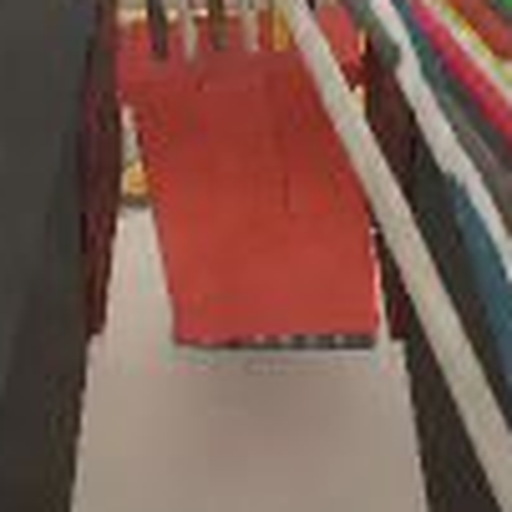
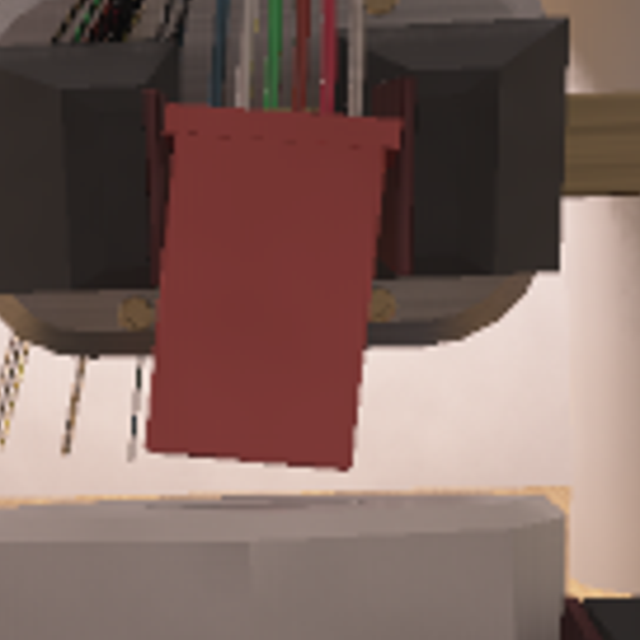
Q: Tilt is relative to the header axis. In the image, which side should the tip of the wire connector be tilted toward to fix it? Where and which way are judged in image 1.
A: Left

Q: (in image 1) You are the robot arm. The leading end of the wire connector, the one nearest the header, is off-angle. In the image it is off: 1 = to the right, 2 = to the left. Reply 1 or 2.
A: 1

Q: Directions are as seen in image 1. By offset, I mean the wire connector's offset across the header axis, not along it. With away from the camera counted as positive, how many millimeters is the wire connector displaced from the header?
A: -2 mm

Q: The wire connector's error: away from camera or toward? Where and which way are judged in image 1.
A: Toward the camera.

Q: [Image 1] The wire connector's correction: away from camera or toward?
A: Away from the camera.
